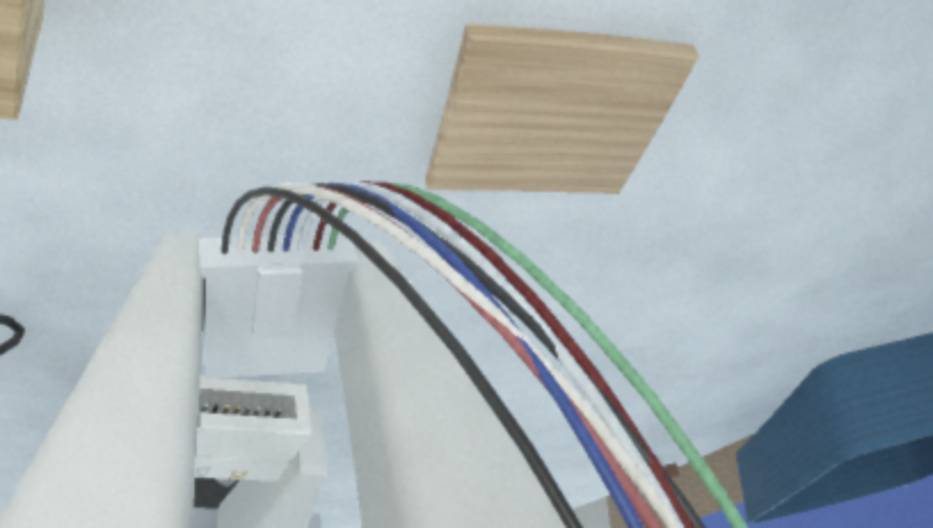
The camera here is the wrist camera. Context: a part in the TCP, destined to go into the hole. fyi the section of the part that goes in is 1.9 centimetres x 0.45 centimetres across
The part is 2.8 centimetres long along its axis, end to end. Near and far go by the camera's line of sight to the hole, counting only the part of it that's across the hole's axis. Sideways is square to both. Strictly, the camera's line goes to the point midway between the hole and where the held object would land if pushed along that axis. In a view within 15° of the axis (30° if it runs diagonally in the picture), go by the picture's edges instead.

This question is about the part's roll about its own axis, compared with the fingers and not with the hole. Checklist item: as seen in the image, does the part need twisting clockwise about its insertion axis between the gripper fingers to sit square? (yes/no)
Yes
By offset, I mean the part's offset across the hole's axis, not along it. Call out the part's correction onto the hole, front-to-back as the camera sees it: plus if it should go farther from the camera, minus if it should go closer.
+3.5 mm
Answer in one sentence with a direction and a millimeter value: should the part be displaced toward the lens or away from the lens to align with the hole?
It should be displaced 3.5 mm away from the lens.
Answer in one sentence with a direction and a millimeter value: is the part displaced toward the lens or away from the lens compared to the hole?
It is displaced 3.5 mm toward the lens.
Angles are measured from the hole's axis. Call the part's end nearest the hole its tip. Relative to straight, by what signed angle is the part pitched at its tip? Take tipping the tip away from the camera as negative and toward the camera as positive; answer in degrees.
-5°
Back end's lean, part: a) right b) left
b
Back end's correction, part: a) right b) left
a
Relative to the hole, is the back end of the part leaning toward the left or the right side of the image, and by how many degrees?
Toward the left side, 10 degrees
